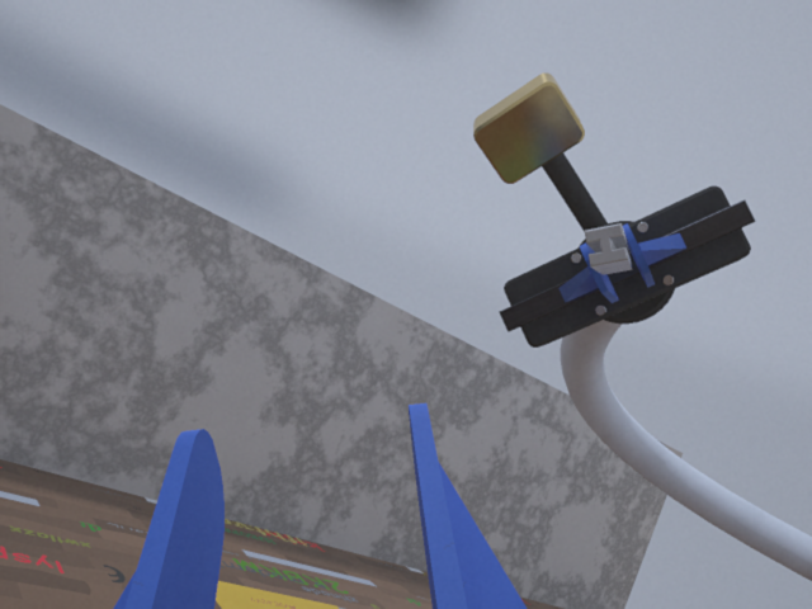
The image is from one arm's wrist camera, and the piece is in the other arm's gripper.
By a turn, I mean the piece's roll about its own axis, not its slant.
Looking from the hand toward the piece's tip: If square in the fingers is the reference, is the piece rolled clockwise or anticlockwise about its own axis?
anticlockwise
